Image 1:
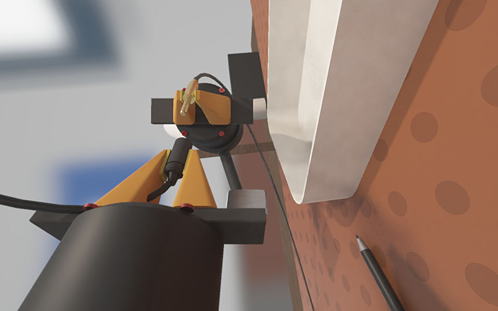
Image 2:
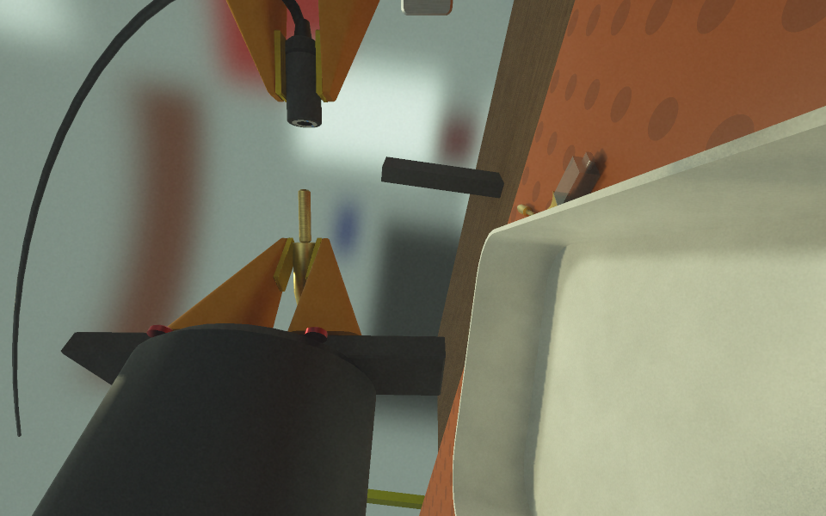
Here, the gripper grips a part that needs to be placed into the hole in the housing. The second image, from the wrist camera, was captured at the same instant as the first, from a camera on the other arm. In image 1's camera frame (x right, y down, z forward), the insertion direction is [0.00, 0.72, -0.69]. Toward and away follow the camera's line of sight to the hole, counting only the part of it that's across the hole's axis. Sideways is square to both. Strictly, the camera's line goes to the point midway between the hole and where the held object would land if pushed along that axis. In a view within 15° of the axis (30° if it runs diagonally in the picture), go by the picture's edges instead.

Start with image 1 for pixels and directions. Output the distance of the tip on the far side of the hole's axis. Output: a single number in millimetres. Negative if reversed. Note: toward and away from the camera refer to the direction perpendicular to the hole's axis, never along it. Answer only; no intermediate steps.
-5.6
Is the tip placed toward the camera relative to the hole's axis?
Yes
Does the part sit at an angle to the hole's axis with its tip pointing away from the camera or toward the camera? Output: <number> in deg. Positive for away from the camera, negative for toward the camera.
0
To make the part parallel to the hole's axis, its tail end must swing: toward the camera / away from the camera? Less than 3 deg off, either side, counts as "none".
none
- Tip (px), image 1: (183, 113)
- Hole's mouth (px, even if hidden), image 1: (184, 143)
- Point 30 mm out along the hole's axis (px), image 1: (193, 114)
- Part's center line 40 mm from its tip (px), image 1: (194, 83)
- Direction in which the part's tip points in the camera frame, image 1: [0.00, 0.72, -0.69]
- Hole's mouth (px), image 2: (304, 123)
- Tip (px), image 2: (304, 189)
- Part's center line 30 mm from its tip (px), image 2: (306, 277)
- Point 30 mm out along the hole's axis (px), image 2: (306, 220)
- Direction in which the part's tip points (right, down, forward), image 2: [0.01, -1.00, -0.09]
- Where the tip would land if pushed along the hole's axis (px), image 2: (303, 130)
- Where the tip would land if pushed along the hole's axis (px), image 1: (175, 133)
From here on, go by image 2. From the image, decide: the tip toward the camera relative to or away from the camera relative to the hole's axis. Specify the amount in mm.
Away, 8.3 mm
